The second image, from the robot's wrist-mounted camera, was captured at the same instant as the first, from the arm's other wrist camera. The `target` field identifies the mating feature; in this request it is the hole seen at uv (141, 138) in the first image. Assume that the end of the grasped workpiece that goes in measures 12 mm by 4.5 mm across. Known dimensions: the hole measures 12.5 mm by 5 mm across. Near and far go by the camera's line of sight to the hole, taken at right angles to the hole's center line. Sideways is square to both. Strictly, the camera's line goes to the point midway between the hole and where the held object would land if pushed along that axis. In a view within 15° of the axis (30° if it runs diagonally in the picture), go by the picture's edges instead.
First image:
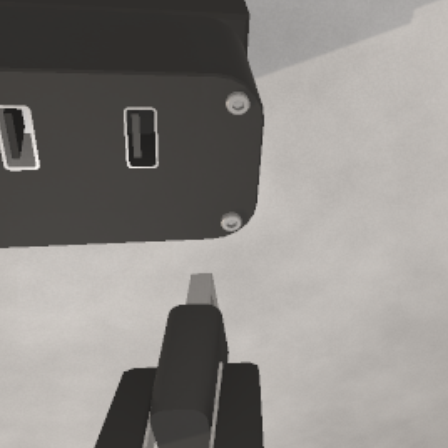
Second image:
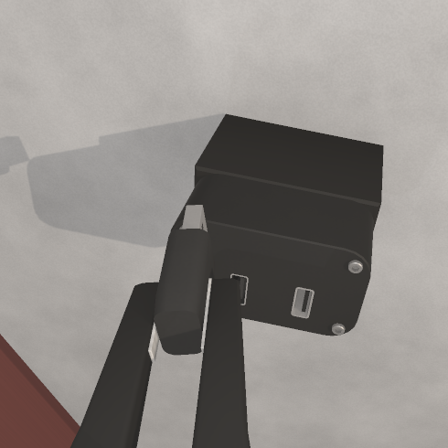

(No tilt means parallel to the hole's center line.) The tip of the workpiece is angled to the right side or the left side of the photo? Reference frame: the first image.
It is angled to the right side.

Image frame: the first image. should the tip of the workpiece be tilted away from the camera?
no

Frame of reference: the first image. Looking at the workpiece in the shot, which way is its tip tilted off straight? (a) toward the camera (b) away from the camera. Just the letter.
b

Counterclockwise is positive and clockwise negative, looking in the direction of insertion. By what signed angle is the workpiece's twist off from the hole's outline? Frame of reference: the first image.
+9°

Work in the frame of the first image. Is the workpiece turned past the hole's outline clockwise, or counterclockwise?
counterclockwise

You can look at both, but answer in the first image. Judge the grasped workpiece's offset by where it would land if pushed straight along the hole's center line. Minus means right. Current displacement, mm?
-9.0 mm

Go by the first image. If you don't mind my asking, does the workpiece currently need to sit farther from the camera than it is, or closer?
closer

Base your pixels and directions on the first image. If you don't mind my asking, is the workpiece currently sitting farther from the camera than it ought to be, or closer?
farther

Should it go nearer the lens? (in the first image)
Yes
